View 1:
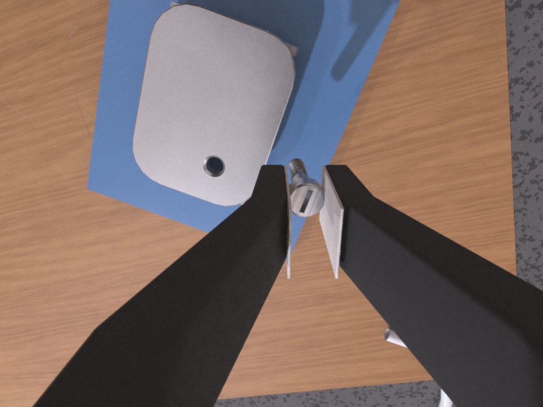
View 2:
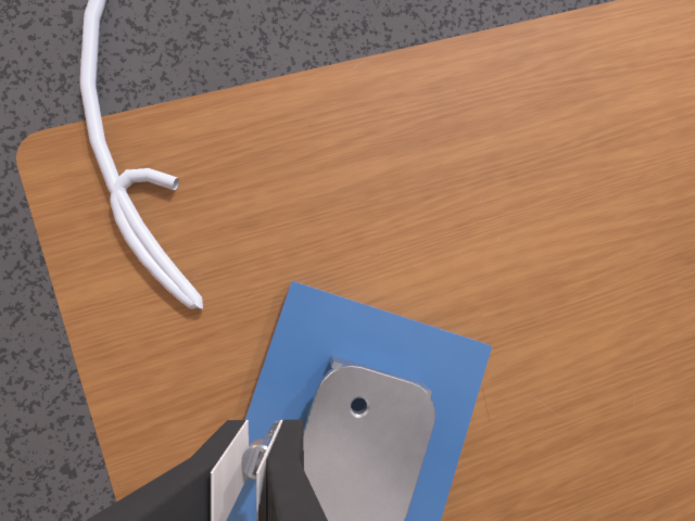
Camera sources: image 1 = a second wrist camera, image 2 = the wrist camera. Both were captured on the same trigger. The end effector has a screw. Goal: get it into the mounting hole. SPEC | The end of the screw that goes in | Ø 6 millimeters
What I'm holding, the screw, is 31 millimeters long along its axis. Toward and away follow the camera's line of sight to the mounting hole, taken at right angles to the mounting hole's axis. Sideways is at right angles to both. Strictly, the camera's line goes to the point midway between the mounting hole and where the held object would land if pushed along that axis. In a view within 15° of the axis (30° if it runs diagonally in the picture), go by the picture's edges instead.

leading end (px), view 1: [296, 165]
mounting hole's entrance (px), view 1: [214, 166]
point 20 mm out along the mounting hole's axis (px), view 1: [198, 183]
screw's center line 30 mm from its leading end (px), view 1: [305, 200]
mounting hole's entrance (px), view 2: [359, 406]
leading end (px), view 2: [279, 427]
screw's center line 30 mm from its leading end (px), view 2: [258, 461]
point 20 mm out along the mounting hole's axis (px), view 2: [367, 425]
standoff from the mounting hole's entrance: 7.3 mm
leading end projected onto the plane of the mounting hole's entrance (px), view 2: [280, 420]
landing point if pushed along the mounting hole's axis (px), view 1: [297, 159]
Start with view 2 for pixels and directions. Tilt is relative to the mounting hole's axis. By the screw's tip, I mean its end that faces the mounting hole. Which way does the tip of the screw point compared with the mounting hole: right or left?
Right
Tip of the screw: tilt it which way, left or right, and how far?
9.0° to the left
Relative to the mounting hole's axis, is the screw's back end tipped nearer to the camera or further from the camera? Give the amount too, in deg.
nearer, 3.5 deg
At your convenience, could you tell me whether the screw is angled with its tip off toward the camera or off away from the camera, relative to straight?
Away
